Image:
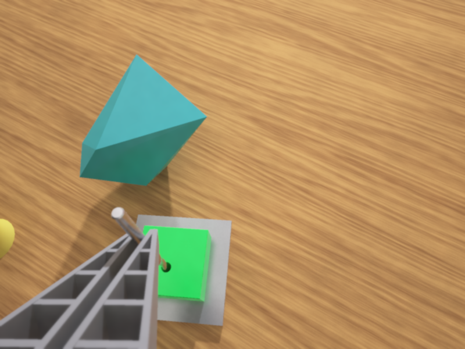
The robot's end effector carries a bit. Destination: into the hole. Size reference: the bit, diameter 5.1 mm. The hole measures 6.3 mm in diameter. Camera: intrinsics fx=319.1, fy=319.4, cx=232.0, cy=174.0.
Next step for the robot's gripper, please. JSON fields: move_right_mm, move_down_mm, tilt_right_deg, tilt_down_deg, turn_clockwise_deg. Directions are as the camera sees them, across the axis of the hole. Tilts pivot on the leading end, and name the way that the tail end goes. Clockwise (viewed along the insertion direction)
{"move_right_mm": -2.3, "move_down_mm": -1.8, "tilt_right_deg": 0, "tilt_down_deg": 5, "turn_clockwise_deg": 0}
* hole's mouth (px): (166, 267)
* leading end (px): (163, 265)
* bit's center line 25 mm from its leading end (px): (152, 252)
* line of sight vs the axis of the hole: 17°
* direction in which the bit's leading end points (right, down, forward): [0.05, 0.52, 0.86]
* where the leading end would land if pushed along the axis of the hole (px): (169, 270)
